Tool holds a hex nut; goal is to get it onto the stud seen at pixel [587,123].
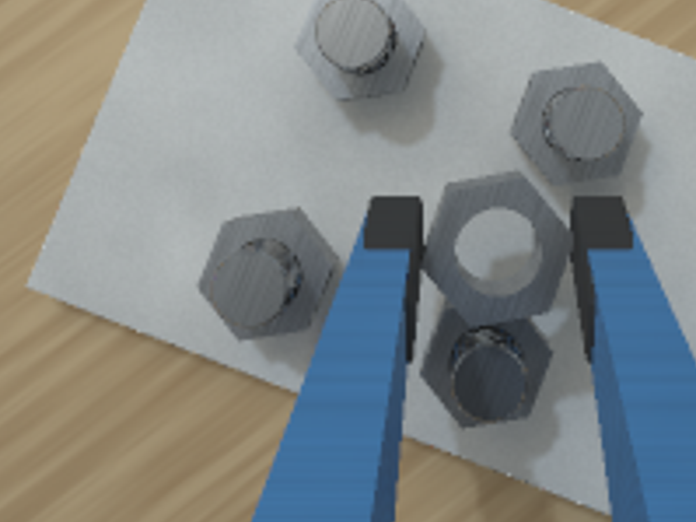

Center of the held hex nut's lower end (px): (493, 239)
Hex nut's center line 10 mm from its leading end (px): (498, 252)
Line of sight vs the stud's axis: 8°
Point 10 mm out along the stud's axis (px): (597, 123)

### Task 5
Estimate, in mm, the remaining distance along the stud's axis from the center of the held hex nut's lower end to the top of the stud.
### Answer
Hard to tell when looking along the axis: probably 0 to 11 mm. A look from the side would help.
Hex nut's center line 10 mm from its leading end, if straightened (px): (496, 248)

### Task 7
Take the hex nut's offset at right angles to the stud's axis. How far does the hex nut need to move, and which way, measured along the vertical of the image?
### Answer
17 mm toward the top

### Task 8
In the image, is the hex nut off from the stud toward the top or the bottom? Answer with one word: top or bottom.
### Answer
bottom
